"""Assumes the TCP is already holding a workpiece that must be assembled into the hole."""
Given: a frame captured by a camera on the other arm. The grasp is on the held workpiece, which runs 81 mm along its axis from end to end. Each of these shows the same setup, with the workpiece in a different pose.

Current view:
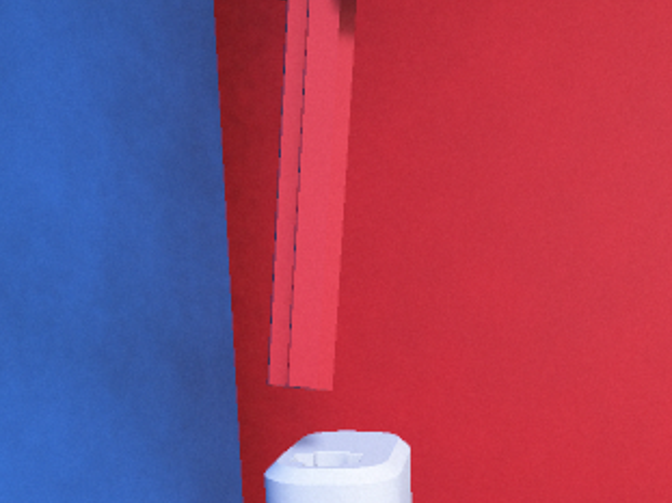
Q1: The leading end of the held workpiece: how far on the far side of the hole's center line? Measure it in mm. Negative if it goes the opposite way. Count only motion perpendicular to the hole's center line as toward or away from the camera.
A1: -2
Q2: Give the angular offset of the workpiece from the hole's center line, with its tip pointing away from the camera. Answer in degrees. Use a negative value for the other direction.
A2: -9
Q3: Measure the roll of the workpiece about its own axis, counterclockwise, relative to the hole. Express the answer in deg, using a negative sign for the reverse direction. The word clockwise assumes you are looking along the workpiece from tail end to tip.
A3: 18
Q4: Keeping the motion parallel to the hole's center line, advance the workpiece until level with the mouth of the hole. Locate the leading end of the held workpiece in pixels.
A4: (304, 462)

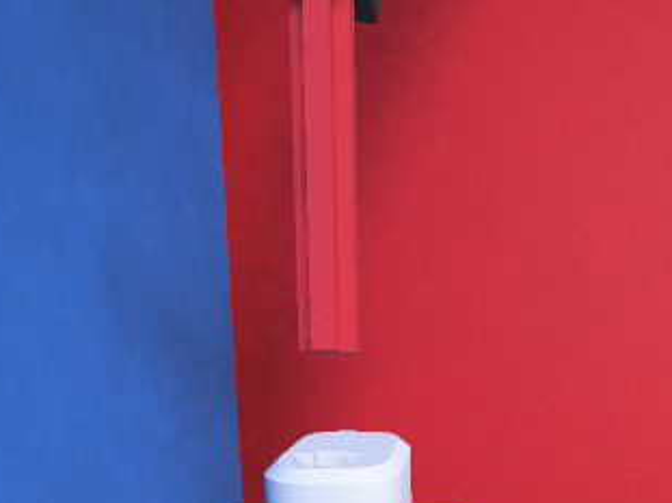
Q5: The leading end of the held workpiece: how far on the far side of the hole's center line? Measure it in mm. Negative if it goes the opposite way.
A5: 10
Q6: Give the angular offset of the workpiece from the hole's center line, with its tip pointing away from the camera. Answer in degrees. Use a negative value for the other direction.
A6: -9
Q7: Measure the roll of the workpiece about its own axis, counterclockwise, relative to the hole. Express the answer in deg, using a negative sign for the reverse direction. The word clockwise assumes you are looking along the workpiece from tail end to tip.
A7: -1
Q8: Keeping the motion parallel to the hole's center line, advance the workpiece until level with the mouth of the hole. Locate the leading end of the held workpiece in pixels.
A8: (334, 445)
